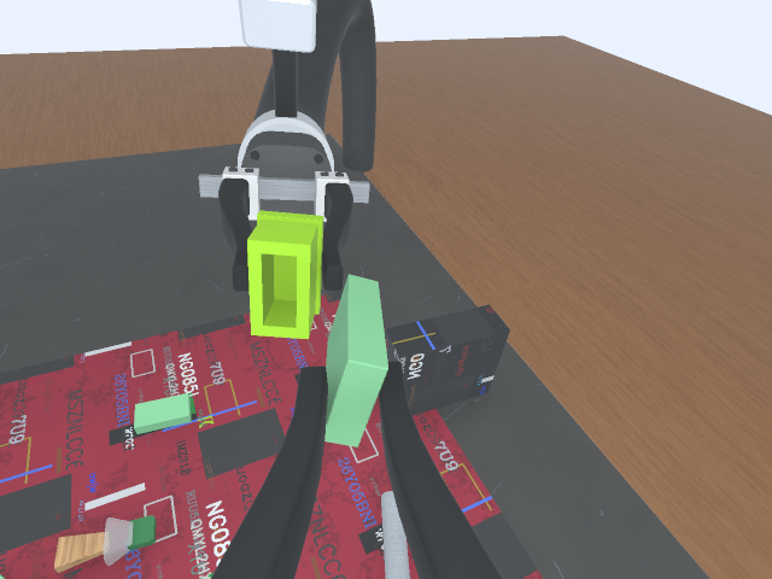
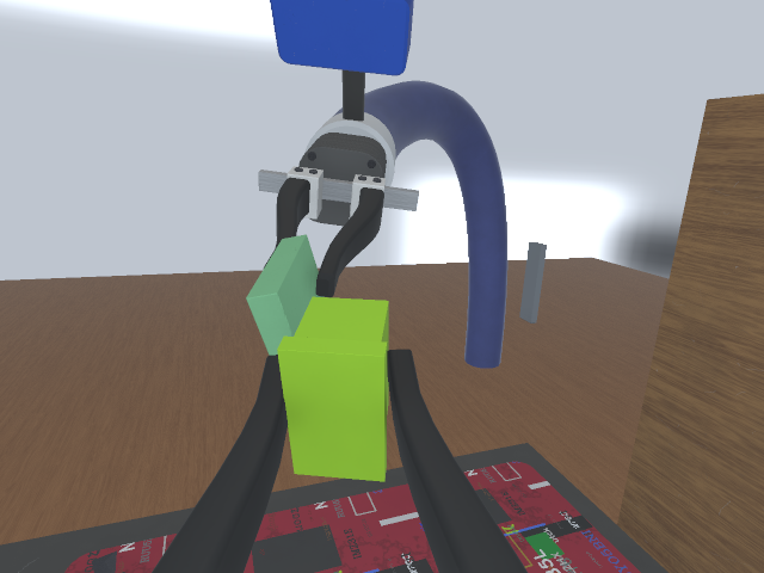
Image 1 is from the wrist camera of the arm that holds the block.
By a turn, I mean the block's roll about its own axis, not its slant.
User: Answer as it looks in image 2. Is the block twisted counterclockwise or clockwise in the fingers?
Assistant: counterclockwise
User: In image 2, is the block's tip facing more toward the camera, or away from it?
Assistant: toward
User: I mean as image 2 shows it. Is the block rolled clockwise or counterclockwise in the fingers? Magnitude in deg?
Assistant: counterclockwise, 19°
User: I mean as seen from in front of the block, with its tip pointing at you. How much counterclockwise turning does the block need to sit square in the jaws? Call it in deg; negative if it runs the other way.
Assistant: -19
